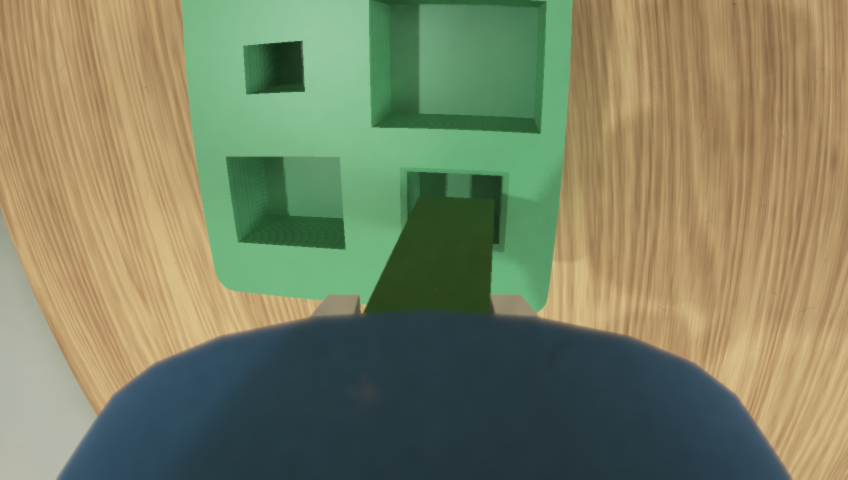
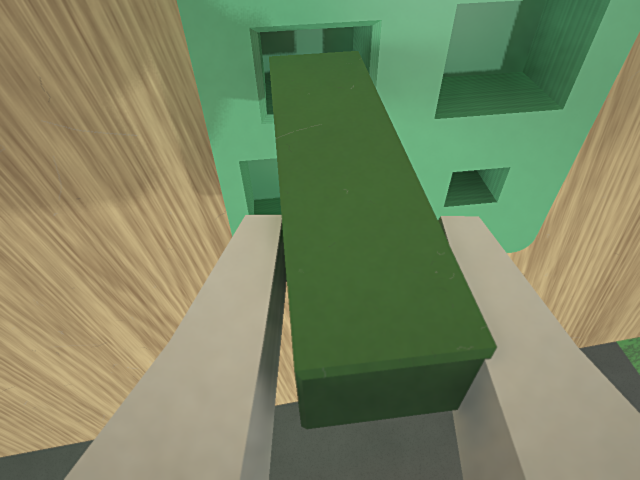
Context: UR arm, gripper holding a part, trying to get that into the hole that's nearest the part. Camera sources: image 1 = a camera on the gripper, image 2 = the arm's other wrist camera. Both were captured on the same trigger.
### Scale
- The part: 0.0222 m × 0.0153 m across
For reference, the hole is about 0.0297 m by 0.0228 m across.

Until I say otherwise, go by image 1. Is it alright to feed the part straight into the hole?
Yes. It's lined up and straight, so push it straight in.
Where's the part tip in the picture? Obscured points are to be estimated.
[456, 220]
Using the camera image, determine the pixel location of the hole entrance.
[453, 210]
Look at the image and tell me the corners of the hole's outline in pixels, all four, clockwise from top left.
[405, 173], [503, 177], [498, 246], [406, 241]
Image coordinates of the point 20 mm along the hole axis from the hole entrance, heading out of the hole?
[446, 235]
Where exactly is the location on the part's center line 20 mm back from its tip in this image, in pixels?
[449, 248]
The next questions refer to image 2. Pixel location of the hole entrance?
[317, 75]
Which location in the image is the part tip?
[314, 82]
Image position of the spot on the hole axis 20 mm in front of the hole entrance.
[326, 111]
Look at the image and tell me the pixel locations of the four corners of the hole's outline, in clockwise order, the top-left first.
[257, 35], [374, 28], [368, 110], [267, 117]
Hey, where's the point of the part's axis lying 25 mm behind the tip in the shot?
[326, 132]
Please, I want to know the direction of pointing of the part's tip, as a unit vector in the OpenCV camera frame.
[-0.12, -0.71, 0.70]
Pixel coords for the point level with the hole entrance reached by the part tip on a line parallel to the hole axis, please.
[311, 72]
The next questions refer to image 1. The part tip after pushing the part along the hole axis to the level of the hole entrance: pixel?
[457, 213]
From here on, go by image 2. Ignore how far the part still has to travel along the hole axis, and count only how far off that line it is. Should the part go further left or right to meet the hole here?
right
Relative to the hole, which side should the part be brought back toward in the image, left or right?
Right
